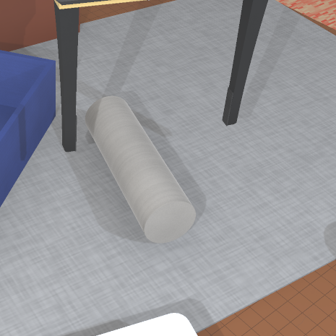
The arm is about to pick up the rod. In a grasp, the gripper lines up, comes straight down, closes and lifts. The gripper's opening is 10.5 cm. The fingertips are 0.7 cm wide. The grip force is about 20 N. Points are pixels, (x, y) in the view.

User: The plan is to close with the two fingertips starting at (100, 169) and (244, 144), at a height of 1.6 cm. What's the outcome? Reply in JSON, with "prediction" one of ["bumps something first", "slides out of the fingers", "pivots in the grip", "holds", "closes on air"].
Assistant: {"prediction": "holds"}
